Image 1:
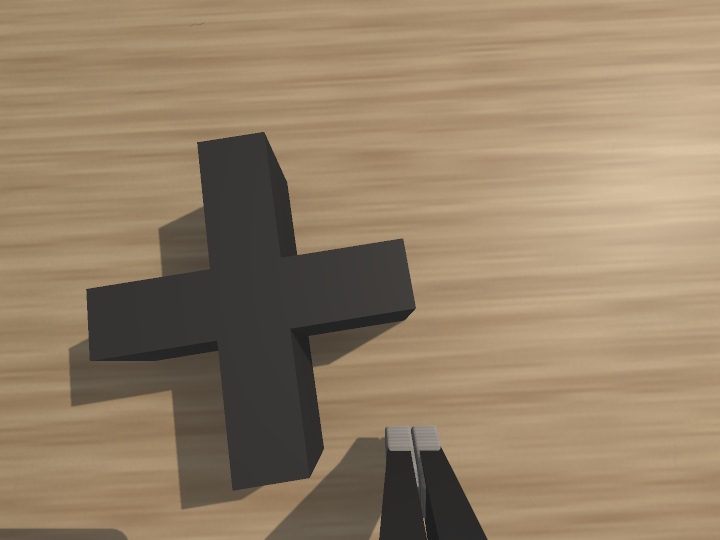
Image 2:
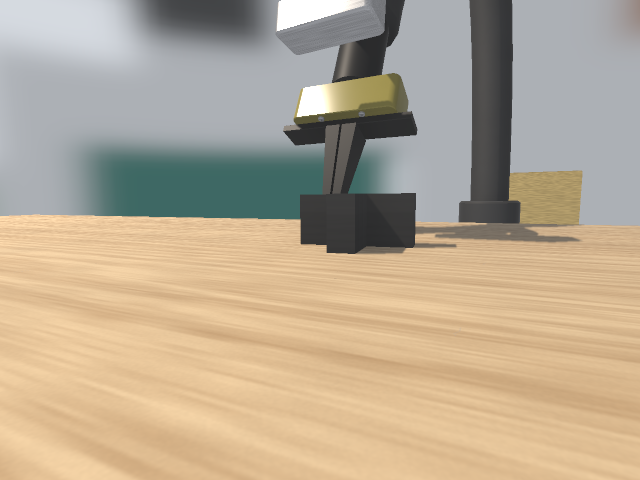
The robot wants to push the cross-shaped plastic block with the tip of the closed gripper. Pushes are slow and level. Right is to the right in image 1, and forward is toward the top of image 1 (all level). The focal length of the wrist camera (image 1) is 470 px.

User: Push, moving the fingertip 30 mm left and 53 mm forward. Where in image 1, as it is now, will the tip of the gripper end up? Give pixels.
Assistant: [292, 229]

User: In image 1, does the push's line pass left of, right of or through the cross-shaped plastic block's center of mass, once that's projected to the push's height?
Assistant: Right of it

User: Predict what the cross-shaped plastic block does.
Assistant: It slides, and turns counterclockwise by about 30° (seen from above).

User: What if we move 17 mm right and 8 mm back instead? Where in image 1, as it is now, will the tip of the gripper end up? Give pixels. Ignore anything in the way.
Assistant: [482, 474]
